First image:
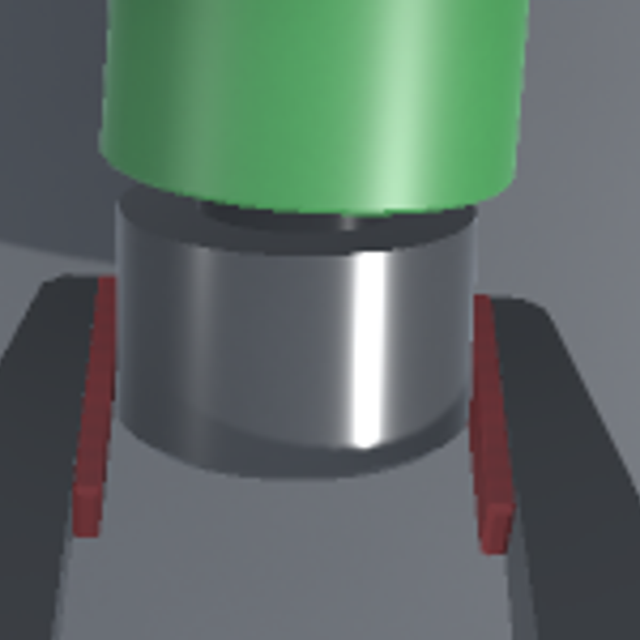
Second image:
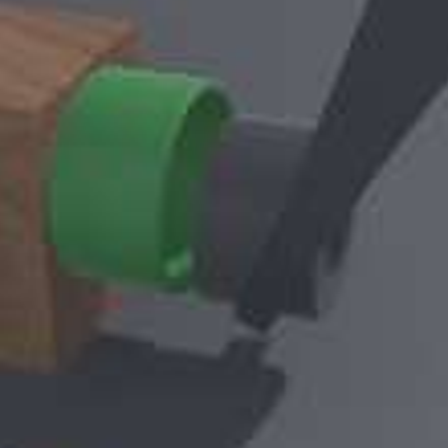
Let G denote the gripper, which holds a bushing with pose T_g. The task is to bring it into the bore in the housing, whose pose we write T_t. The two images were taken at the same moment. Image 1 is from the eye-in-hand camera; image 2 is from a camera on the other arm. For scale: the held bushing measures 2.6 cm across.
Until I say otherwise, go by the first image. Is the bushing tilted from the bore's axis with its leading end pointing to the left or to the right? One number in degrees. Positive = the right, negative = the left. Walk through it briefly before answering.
Leading end at (298, 203)
10 mm back along its center line: (295, 336)
If it were straight, that would be at (288, 337)
The difference has a component of 6.4 px to the right
At about 13.65 px/mm, that's 6.4 / 13.65 = 0.5 mm
Its back end leans asin(0.5 / 10) = 3° that way, so its leading end points to the left
=> -3
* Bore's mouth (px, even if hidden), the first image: (307, 163)
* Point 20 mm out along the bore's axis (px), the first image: (287, 433)
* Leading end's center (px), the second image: (224, 208)
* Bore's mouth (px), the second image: (200, 188)
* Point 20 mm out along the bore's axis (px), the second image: (342, 212)
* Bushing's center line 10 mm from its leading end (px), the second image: (295, 220)
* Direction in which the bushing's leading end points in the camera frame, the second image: [-0.92, -0.17, 0.34]
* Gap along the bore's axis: 3.6 mm
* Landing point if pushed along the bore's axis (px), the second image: (199, 204)
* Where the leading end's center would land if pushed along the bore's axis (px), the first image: (302, 155)

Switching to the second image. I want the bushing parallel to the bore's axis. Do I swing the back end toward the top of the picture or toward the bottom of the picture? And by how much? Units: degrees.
0°

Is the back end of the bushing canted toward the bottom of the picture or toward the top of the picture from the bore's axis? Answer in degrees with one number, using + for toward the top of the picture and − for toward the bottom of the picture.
0
